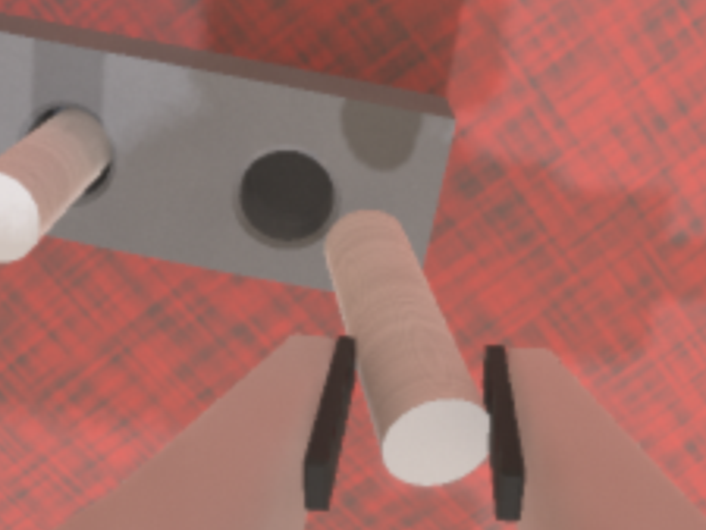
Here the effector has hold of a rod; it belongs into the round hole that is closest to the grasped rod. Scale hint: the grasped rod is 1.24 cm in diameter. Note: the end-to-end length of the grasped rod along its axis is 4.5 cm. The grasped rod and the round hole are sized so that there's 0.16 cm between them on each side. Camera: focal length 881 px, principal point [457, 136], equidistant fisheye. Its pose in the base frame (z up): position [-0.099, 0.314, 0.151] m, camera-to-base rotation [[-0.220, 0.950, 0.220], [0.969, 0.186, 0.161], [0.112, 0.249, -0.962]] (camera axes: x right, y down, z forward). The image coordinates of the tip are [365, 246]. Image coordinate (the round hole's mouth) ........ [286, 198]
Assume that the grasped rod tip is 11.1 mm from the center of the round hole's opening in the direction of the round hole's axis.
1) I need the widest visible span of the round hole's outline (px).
96 px
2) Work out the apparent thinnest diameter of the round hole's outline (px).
91 px
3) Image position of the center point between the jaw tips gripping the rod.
[420, 361]
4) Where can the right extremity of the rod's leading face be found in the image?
[405, 246]
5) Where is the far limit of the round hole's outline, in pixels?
[282, 243]
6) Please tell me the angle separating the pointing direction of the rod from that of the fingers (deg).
18°
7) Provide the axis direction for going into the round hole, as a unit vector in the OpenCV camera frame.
[-0.11, -0.25, 0.96]
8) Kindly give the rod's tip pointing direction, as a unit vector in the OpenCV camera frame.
[-0.26, -0.36, 0.89]
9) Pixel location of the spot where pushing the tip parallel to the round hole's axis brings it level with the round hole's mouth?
[364, 221]
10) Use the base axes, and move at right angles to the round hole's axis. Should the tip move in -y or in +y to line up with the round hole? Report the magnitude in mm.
-y, 13.1 mm
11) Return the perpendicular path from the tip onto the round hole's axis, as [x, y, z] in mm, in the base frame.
[-1.4, -13.1, 0.0]
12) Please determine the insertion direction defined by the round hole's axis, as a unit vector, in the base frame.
[0.00, 0.00, -1.00]
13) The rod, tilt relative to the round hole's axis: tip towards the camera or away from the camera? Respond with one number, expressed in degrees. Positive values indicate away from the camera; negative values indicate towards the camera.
-6
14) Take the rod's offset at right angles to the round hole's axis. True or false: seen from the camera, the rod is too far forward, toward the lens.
False
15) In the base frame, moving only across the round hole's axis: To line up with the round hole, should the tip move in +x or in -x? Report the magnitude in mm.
-x, 1.4 mm
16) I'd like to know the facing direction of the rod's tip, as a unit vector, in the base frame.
[-0.09, -0.18, -0.98]
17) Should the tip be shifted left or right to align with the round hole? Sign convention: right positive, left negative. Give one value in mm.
-13.0
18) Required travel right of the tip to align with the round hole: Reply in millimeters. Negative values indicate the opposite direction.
-13.0
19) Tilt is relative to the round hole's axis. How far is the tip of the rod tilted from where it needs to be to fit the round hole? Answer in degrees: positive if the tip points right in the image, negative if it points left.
-10°
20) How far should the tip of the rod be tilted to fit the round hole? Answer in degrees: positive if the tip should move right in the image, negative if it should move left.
+10°
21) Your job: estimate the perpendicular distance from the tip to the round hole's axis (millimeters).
13.2 mm
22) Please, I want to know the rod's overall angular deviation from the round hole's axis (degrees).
11°
